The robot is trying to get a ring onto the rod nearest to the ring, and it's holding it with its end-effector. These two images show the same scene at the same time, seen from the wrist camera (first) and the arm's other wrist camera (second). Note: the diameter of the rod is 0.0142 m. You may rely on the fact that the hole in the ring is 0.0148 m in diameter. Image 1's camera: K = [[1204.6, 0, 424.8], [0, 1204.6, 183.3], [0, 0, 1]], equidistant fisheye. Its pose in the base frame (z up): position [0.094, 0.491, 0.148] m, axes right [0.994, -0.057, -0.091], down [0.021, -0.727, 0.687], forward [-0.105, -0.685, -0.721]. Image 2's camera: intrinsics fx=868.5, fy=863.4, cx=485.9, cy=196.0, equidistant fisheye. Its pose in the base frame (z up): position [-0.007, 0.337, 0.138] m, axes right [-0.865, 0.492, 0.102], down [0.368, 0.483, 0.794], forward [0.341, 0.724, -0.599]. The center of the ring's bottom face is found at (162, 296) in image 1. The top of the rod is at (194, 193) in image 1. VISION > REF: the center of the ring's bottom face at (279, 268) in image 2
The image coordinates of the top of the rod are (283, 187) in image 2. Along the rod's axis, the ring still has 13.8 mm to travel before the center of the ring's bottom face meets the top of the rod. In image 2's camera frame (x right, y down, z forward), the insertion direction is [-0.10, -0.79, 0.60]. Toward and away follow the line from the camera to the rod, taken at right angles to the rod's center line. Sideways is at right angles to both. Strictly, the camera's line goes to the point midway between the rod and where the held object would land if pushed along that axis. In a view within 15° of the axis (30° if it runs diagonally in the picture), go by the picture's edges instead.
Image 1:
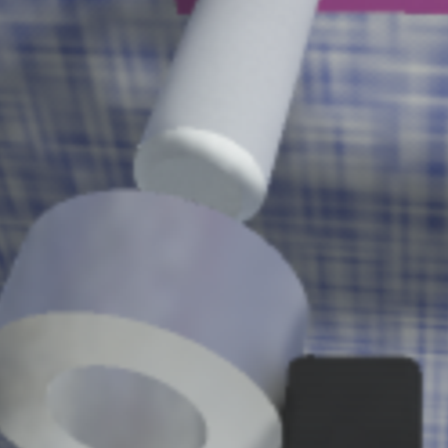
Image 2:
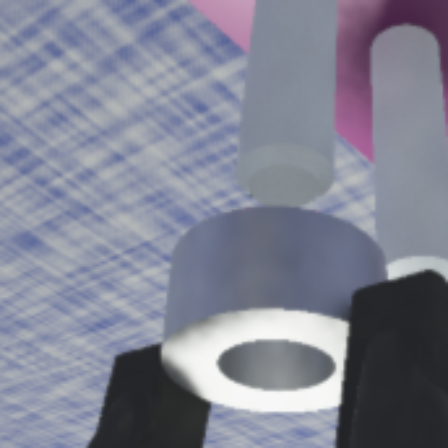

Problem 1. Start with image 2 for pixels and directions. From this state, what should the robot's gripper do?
It's lined up and straight, so push it straight on.
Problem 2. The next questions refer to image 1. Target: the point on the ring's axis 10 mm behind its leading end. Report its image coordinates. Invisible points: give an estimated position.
(137, 379)
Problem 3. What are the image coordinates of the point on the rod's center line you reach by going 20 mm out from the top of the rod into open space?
(146, 345)
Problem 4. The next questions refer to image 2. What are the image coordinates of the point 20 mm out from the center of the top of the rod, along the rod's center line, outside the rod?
(278, 310)
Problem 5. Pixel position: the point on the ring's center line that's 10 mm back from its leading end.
(277, 336)
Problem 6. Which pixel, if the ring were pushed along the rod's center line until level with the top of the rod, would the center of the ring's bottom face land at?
(282, 186)
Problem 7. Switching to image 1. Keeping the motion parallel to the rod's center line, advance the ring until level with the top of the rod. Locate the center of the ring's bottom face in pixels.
(194, 195)
